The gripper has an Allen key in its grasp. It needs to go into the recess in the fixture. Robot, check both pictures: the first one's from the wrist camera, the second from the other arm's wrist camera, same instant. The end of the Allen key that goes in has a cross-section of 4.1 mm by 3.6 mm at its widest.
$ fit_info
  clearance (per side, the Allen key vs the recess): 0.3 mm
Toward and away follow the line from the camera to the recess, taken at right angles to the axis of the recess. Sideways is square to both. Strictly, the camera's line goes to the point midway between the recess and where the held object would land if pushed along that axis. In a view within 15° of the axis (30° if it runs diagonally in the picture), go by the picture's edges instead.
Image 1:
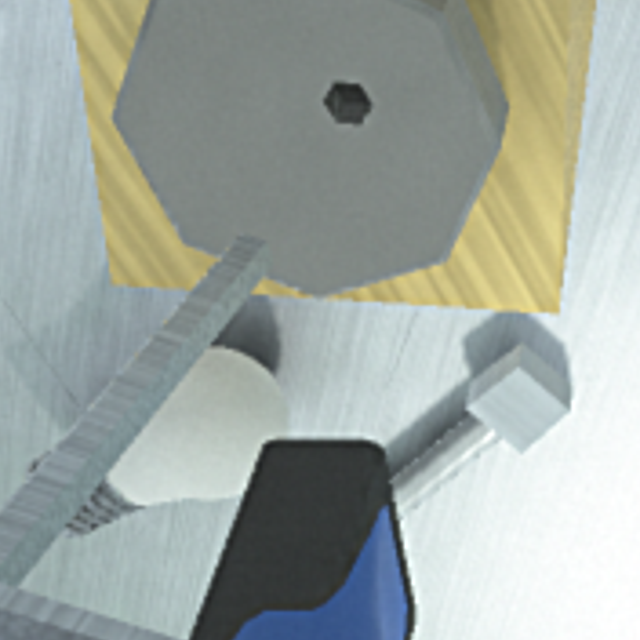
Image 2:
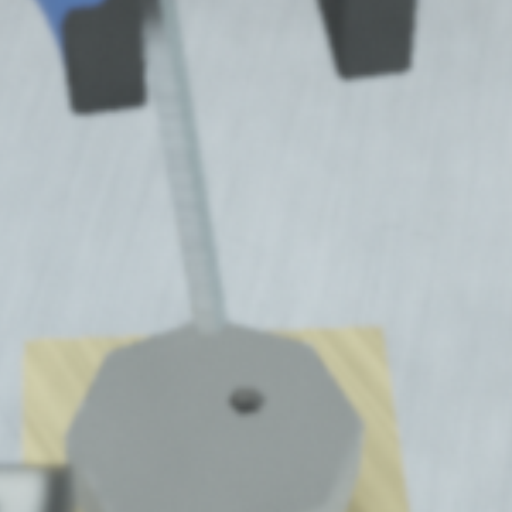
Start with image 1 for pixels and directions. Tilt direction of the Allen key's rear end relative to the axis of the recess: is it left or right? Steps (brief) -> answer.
Tip at (252, 254)
30 mm back along its center line: (107, 428)
If it were straight, that would be at (162, 452)
The difference has a component of 60.0 px left
At about 15.0 px/mm, that's 60.0 / 15.0 = 4.0 mm
Its rear end leans asin(4.0 / 30) = 8° that way, so its tip points right
Answer: Left
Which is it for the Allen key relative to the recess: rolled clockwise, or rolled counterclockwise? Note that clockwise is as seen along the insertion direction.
Clockwise
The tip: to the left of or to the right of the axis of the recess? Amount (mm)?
Left, 2.4 mm
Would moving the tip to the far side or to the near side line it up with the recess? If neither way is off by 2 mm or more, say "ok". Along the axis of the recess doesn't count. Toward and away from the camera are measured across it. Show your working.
Image 1: tip at (252, 254), recess at (348, 103)
Image 2: tip at (211, 323), recess at (247, 400)
Let g be the gap along the axis, d the offset away from image 1's camera, and s the offset to the right in image 1
s ≈ -2.4 mm
In image 1 it looks 15.2 mm out along the axis: 0.43 g + 0.9 d + 0.02 s = 15.2
In image 2 it looks 8.7 mm out along the axis: 0.62 g - 0.74 d - 0.25 s = 8.7
Solving: g = 21.2 mm, d = 6.8 mm
Answer: Near side
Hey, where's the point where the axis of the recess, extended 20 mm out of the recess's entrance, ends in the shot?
(309, 196)
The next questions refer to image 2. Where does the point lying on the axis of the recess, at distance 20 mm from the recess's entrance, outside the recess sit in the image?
(250, 294)
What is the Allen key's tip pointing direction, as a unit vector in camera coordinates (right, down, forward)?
[0.08, 0.72, 0.69]
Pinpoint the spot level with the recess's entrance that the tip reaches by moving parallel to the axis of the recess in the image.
(209, 436)
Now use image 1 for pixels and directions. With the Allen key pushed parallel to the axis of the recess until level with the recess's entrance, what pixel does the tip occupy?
(299, 150)
